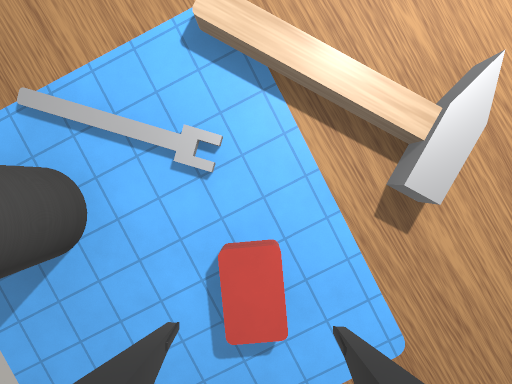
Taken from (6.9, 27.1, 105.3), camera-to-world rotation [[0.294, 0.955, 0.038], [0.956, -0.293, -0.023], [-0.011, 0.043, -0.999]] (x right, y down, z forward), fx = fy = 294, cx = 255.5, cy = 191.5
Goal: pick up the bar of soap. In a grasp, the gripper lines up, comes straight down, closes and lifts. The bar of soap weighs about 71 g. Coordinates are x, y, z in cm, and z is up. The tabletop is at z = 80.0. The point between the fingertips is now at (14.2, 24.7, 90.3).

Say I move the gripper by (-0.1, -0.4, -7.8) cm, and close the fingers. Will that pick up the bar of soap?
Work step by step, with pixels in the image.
Open fingertips: (201, 276) and (302, 278)
Their height above the table: 2.5 cm
Way in: clear.
Between the pads: nothing. They close 0.3 cm short of it.
Answer: No
